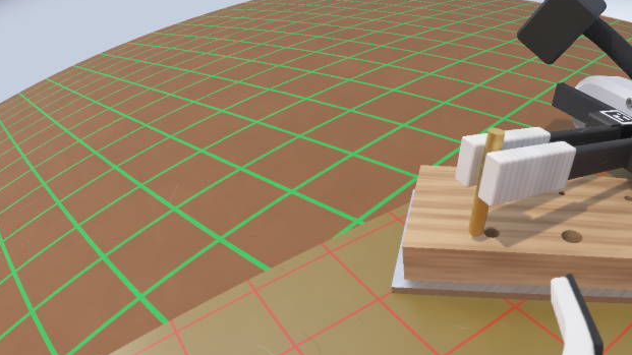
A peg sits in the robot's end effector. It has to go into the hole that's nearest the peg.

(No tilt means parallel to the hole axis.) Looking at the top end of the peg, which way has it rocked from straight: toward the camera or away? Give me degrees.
Away from the camera, 4°

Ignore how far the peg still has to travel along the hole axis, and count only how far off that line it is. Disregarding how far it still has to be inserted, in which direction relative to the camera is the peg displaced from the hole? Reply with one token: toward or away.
toward

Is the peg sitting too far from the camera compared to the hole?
No

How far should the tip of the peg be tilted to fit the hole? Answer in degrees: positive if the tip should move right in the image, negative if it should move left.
+7°

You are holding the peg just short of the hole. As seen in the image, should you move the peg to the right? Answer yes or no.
Yes

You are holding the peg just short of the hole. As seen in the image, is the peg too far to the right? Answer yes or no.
No

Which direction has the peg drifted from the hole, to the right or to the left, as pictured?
It has drifted to the left.
